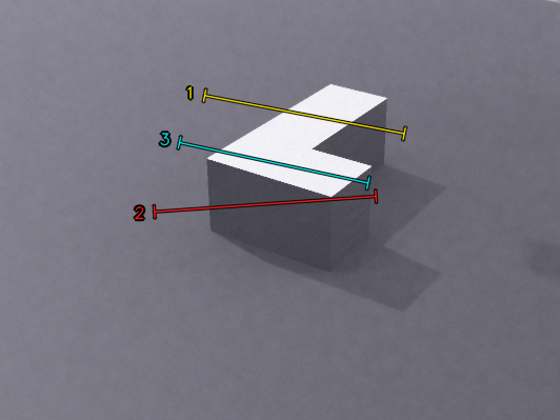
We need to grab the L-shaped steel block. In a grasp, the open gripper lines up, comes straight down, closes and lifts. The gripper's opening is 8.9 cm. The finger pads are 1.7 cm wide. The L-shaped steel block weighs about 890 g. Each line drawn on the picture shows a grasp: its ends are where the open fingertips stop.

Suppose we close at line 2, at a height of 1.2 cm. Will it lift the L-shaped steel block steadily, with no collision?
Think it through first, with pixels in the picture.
Open fingertips: (154, 211) and (375, 196)
Way in: clear.
The fingers overlap it by 2.1 cm from their tips.
Width at the pads: 5.3 cm
Once gripped, the pads press on it about 20° from head-on.
Weight: about 890 g
Center of mass: (306, 171), 2.2 cm horizontally from the middle of where it's gripped
The pads can hold that.
Answer: Yes
